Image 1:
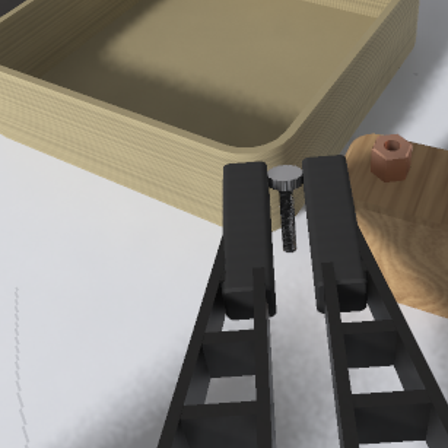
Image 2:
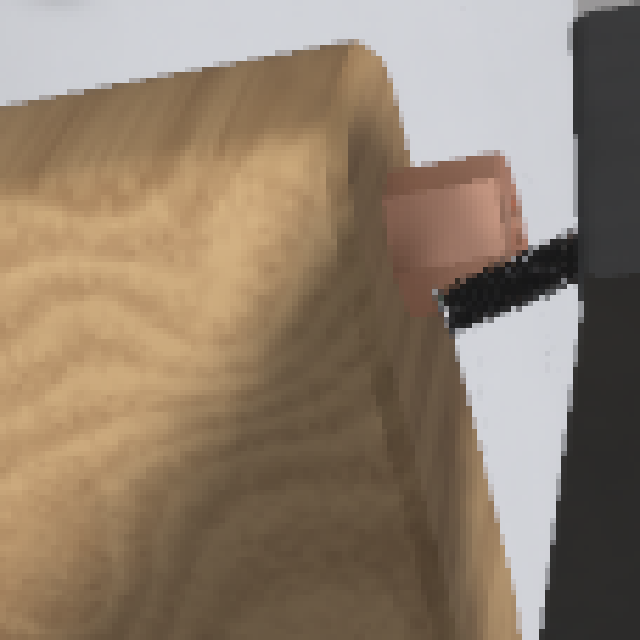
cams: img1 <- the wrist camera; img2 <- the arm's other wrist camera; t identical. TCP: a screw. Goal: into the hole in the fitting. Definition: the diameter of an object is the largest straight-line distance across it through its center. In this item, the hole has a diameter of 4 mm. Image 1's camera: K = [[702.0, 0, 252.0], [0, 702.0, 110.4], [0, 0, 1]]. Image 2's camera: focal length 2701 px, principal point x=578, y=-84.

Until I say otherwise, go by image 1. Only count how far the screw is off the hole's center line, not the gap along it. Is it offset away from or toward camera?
Toward
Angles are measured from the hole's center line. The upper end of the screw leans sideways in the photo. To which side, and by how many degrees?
Left, 3°
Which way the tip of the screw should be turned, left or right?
It should be turned to the left.
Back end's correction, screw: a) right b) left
a
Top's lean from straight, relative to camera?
18° away from the camera.
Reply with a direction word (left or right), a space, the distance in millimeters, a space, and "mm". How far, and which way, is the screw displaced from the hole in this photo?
left 22.0 mm
